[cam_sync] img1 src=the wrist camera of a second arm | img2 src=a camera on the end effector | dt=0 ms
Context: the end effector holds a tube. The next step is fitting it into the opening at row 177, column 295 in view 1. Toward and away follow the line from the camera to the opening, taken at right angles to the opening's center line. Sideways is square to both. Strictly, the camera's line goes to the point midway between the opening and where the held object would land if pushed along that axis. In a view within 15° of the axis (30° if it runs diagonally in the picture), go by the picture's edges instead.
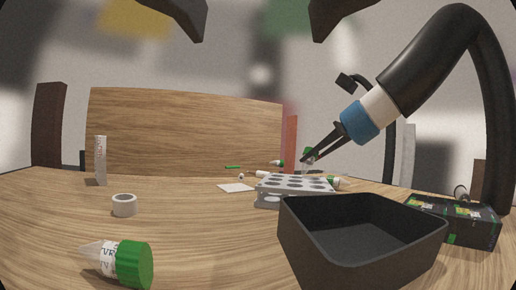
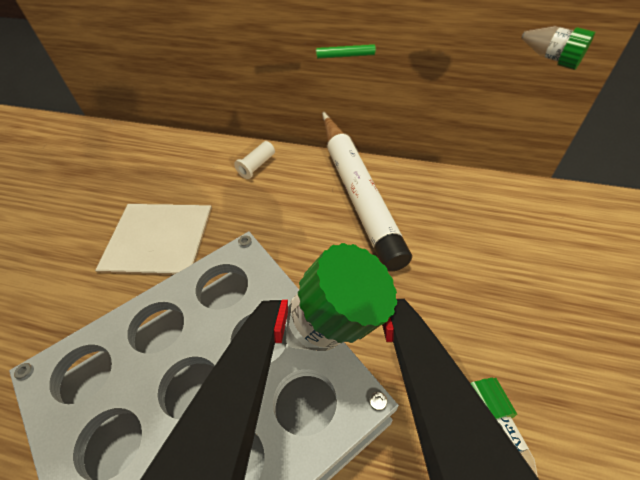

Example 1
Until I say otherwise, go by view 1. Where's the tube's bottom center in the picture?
(302, 174)

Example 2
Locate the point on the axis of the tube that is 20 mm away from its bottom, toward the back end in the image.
(306, 164)

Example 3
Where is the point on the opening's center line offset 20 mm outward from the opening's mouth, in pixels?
(296, 166)

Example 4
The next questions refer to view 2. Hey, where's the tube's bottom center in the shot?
(292, 341)

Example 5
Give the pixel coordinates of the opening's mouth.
(259, 337)

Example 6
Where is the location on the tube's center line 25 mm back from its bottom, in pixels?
(320, 316)

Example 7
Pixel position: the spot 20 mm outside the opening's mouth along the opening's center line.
(250, 316)

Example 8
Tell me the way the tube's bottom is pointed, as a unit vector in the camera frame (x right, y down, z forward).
[-0.46, 0.54, 0.70]

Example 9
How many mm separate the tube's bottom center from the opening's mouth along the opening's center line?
4.8 mm

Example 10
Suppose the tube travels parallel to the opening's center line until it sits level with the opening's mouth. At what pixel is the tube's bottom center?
(294, 345)

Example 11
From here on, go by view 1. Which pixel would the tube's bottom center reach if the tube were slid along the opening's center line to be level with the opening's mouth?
(302, 176)

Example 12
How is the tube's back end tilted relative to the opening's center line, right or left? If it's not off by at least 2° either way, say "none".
Right

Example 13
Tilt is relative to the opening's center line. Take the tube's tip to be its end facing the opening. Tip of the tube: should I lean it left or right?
Right.

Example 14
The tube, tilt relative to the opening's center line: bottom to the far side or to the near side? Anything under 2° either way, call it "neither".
Near side

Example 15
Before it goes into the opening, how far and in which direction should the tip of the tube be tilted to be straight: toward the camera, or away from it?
25° away from the camera

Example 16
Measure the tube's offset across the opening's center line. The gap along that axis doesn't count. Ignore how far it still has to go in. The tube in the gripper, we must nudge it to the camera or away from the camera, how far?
To the camera, 9.8 mm.

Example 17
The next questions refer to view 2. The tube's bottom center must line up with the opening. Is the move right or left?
Left

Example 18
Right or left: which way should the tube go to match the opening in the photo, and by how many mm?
Left, 12.8 mm
